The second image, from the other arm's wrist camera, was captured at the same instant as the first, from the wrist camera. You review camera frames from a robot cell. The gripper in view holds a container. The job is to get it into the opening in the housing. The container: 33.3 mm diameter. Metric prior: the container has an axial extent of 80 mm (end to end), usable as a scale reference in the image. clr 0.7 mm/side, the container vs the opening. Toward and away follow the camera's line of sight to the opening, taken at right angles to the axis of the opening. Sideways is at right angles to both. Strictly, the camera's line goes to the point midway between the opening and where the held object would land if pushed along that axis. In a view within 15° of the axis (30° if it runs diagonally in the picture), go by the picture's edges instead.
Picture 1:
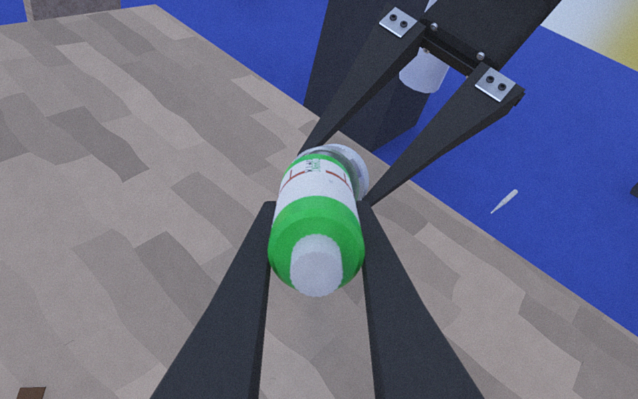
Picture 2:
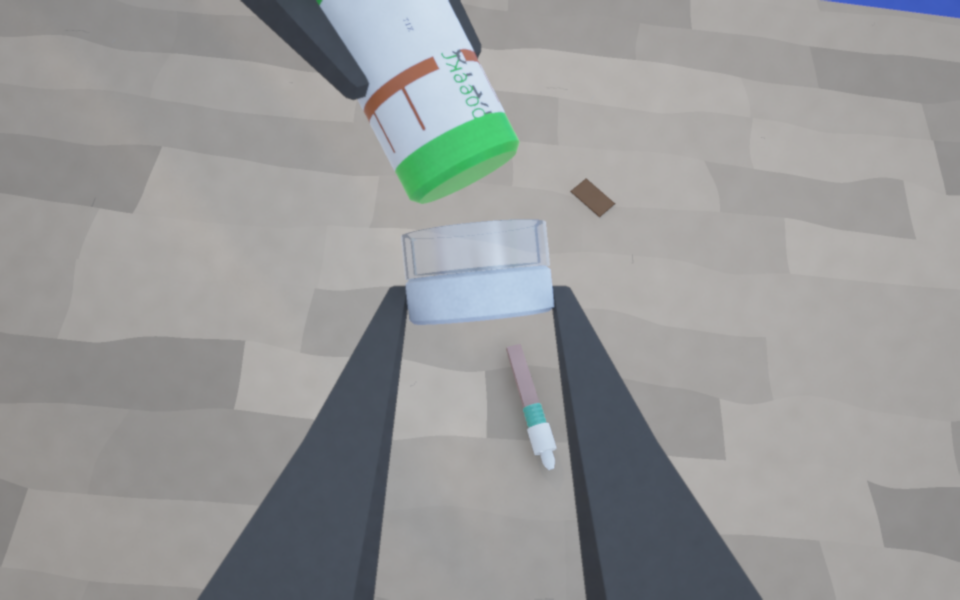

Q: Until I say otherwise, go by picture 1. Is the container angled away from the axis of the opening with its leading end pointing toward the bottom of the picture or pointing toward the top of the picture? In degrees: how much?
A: 18° up
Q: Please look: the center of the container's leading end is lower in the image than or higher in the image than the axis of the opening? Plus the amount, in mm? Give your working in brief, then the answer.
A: Leading end at (316, 185), opening at (321, 185)
Gap along the axis ≈ 13.6 mm
Pushed straight in, it lands at (324, 181)
Its miss has a component of 2.3 px toward the top of the picture
Scale that way ≈ 1.95 px/mm
Offset = 2.3 / 1.95 = 1.2 mm
So: 1.2 mm higher
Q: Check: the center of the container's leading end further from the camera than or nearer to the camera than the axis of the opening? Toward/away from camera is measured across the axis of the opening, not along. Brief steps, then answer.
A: Picture 1: leading end at (316, 185), opening at (321, 185)
Picture 2: leading end at (467, 178), opening at (473, 229)
Let g be the gap along the axis, d the offset away from picture 1's camera, and s the offset downward in picture 1
s ≈ -1.2 mm
In picture 1 it looks 2.5 mm out along the axis: 0.35 g + 0.94 d + 0.01 s = 2.5
In picture 2 it looks 13.8 mm out along the axis: 1.0 g - 0.08 d - 0.04 s = 13.8
Solving: g = 13.6 mm, d = -2.4 mm
So: nearer
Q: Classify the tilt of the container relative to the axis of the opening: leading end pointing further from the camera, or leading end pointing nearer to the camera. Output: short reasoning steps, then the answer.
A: Leading end at (316, 185)
50 mm back along its center line: (316, 232)
If it were straight, that would be at (273, 206)
The difference has a component of 23.0 px nearer to the camera
At about 2.41 px/mm, that's 23.0 / 2.41 = 9.5 mm
Its rear end leans asin(9.5 / 50) = 11° that way, so its leading end points further from the camera
So: further
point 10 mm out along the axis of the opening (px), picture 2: (469, 193)
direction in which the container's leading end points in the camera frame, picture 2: [0.46, 0.89, 0.04]
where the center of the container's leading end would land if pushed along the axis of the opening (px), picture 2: (472, 228)
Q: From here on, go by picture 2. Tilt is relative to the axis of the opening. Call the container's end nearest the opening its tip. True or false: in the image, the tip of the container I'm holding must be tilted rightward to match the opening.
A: False
